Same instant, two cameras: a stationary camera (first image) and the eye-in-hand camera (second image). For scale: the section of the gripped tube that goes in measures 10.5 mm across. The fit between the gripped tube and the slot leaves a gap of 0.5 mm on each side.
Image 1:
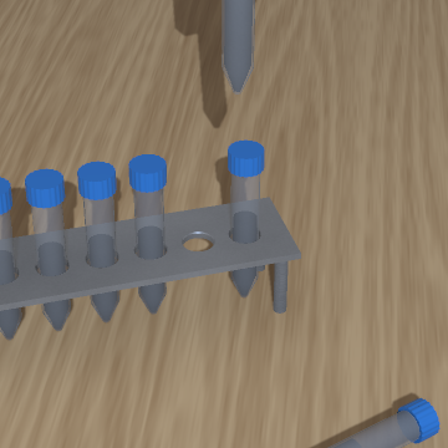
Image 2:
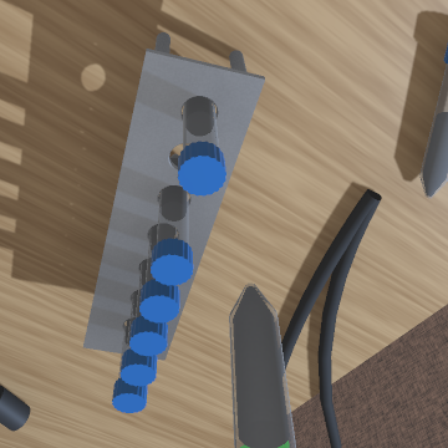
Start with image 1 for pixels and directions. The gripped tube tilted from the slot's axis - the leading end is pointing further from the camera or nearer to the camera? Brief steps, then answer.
If it were straight, the gripped tube would be seen about 61° from end-on
It's seen about 64° from end-on
Its tail end leans 64 - 61 = 3° further from the camera, so its leading end points nearer to the camera
So: Nearer

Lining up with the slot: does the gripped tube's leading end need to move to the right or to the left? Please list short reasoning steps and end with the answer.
Leading end at (237, 92), slot at (198, 241)
Gap along the axis ≈ 67.5 mm
Pushed straight in, it lands at (235, 257)
Its miss has a component of 37.4 px to the right
Scale that way ≈ 2.76 px/mm
Offset = 37.4 / 2.76 = 13.6 mm
So: Left

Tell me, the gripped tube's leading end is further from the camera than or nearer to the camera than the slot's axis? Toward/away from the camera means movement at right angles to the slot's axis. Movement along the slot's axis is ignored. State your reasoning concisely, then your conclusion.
Image 1: leading end at (237, 92), slot at (198, 241)
Image 2: leading end at (250, 287), slot at (186, 158)
Let g be the gap along the axis, d the offset away from image 1's camera, and s the offset to the right in image 1
s ≈ 13.6 mm
In image 1 it looks 48.8 mm out along the axis: 0.81 g + 0.59 d - 0.01 s = 48.8
In image 2 it looks 14.9 mm across the axis (right is positive): -0.87 d + 0.49 s = 14.9
Solving: g = 67.3 mm, d = -9.5 mm
So: Nearer
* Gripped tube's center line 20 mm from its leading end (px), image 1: (238, 36)
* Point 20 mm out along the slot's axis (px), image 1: (197, 196)
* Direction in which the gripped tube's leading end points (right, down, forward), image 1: [-0.03, 0.86, 0.51]
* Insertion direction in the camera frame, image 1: [-0.02, 0.84, 0.55]
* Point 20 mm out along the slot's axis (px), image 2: (185, 192)
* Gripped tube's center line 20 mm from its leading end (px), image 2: (256, 358)
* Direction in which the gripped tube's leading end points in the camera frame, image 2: [0.04, -0.55, 0.83]
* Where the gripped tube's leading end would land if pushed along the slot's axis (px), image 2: (230, 140)

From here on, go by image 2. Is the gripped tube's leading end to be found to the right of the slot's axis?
Yes

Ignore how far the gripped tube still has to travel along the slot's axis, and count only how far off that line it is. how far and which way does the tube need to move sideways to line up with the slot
15.5 mm left

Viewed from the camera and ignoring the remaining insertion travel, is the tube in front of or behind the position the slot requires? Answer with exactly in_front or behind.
in_front

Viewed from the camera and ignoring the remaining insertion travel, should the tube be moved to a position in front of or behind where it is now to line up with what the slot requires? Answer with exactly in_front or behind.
behind
